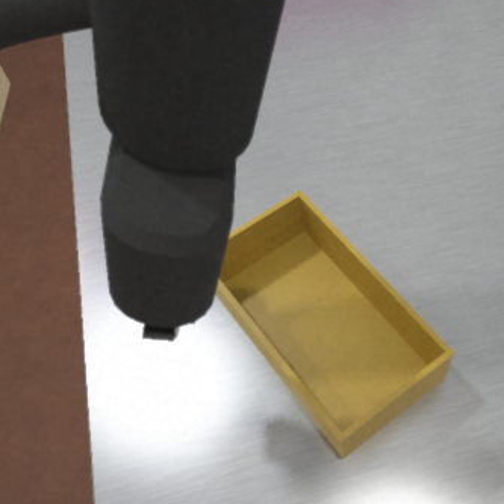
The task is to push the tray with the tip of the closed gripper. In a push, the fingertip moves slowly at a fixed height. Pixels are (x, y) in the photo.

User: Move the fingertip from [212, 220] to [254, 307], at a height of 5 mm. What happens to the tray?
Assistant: It slides, and turns counterclockwise by about 15° (seen from above).
